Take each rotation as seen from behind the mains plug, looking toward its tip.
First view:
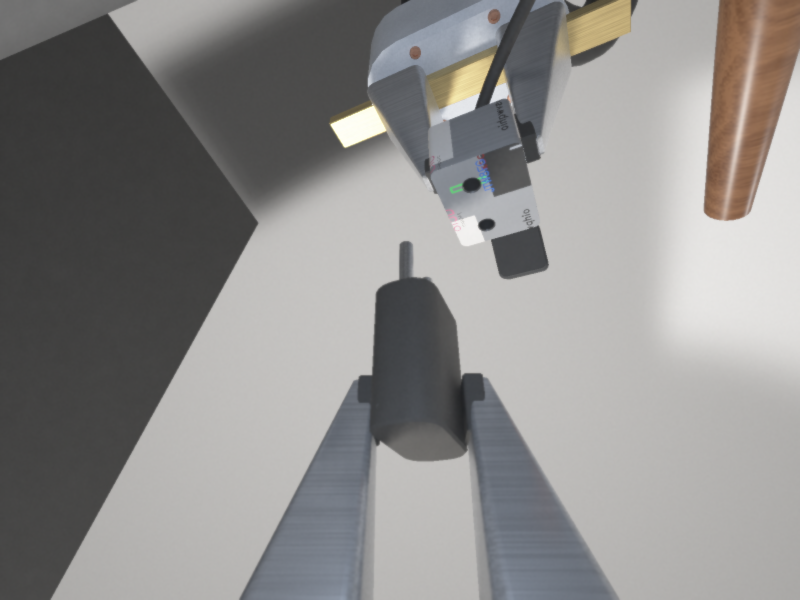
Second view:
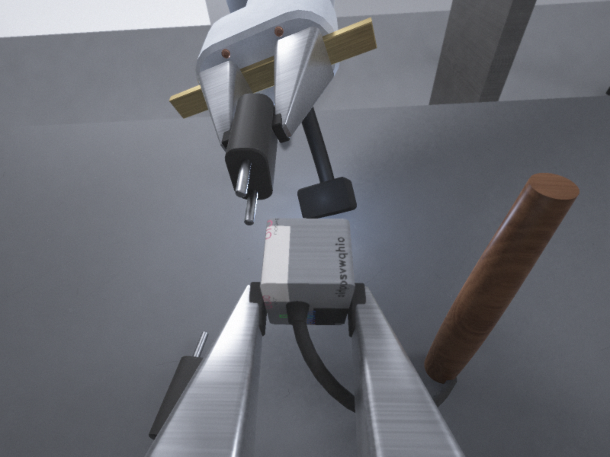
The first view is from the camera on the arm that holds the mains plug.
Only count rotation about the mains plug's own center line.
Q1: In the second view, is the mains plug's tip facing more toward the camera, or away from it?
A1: Toward
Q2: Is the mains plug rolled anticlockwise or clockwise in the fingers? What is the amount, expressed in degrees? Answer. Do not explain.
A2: Anticlockwise, 19°
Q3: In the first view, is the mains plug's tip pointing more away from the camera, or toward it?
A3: Away
